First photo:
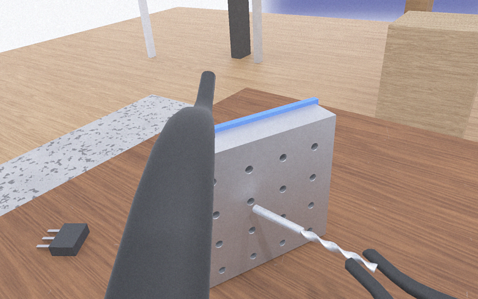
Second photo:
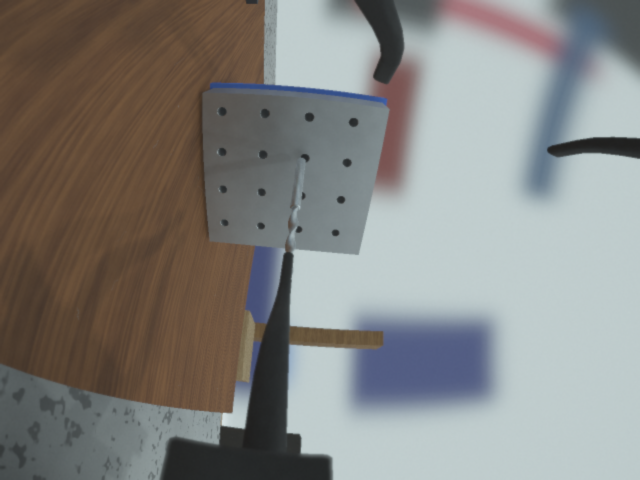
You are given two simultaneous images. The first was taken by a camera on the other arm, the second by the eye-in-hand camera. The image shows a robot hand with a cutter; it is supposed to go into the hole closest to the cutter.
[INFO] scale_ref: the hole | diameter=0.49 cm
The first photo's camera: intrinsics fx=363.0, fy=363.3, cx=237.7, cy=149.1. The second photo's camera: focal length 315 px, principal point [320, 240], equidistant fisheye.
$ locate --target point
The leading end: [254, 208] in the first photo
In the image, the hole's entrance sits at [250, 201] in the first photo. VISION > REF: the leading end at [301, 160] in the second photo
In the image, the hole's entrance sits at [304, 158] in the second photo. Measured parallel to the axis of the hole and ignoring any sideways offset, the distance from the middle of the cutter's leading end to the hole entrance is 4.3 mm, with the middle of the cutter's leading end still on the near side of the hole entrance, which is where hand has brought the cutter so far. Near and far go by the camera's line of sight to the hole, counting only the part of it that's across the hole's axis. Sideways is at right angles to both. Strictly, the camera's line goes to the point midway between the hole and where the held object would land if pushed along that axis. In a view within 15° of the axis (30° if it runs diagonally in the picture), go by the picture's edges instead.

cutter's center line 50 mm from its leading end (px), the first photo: [332, 247]
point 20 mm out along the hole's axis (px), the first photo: [268, 221]
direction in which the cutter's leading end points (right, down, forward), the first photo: [-0.76, -0.30, 0.57]
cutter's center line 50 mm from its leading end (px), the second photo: [291, 240]
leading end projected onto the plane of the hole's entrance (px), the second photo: [301, 157]
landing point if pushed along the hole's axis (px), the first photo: [250, 203]
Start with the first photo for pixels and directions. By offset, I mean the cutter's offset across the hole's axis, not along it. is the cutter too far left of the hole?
yes
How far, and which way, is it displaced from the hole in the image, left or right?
1 mm left
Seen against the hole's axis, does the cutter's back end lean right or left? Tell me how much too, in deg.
right, 19°
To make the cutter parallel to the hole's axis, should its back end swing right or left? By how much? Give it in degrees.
left, 19°
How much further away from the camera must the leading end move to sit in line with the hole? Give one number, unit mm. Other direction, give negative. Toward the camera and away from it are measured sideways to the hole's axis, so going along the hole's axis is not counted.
-1
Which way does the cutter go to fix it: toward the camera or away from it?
Toward the camera, 1 mm.
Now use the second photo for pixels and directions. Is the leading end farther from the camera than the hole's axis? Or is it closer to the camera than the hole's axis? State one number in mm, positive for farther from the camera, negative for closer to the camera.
0
